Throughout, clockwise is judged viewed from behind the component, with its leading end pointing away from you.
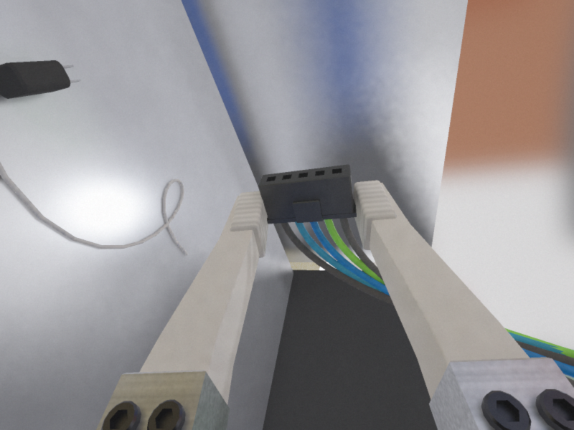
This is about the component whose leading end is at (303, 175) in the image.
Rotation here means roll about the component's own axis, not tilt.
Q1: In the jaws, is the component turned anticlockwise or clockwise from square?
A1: Anticlockwise
